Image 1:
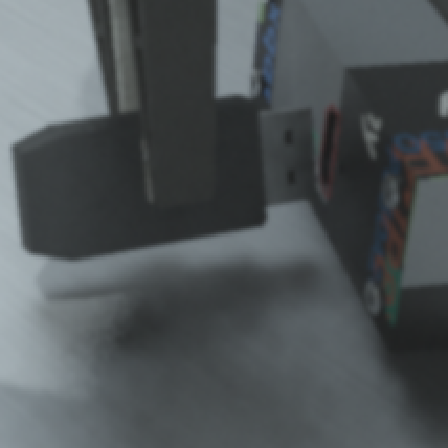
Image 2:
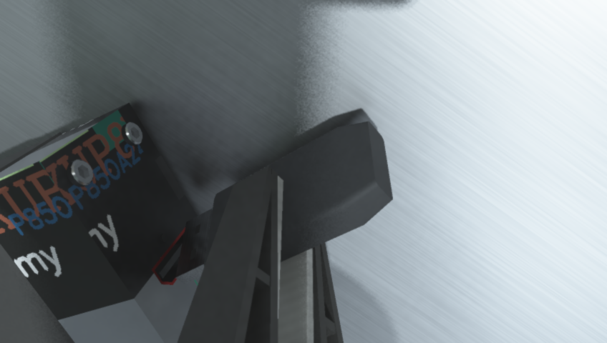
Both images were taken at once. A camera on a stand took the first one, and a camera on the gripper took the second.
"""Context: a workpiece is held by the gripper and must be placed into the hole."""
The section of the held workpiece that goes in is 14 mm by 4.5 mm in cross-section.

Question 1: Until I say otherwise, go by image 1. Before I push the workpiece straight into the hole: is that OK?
Not yet. Tilt the workpiece's rear end 5° up in the image and 6° farther from the camera, pivoting on its leading end. Roll it 22° clockwise, as seen from its rear end. Then guide it straight in.
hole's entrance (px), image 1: x=328, y=148
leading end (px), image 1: x=309, y=150
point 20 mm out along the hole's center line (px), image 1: x=200, y=158
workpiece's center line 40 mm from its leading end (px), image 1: x=57, y=193
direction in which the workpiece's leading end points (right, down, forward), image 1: [0.96, -0.15, 0.25]
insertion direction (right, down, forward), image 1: [0.99, -0.07, 0.14]
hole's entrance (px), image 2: x=176, y=258
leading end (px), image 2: x=188, y=254
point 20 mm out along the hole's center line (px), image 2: x=257, y=233
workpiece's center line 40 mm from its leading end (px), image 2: x=352, y=172
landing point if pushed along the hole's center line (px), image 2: x=176, y=258
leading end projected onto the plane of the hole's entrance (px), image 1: x=328, y=148

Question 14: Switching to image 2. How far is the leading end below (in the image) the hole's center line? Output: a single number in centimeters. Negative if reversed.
-0.01
